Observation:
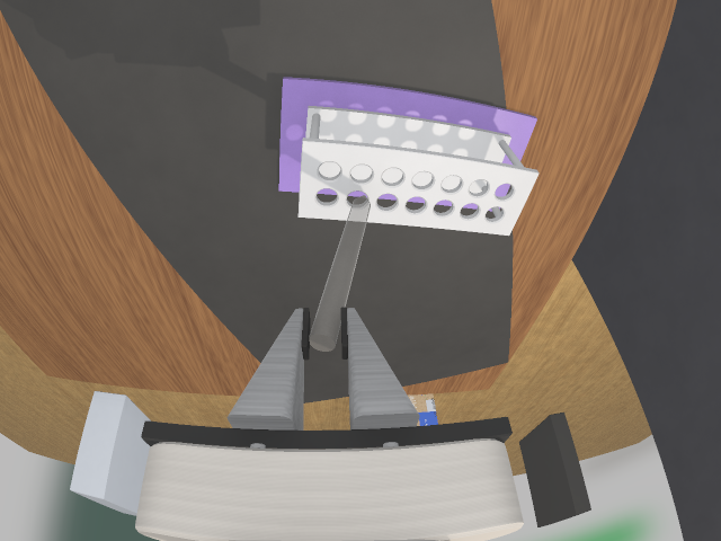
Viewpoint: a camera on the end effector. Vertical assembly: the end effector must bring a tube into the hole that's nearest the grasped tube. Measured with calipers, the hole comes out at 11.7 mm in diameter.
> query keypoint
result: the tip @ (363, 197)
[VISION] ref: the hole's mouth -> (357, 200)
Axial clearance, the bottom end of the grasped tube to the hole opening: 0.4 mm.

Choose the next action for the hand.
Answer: Tilt the tube's tail end 11° to the right and 6° away from the viewer, pivoting on its tip. Move the tube 3.9 mm to the left and 2.2 mm away from the viewer. Then push it straight in.
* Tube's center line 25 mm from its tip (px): (356, 222)
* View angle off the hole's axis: 36°
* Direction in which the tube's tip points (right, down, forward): [0.15, -0.65, 0.75]
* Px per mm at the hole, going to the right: 1.8
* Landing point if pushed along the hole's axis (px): (363, 196)
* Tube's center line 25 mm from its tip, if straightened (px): (367, 225)
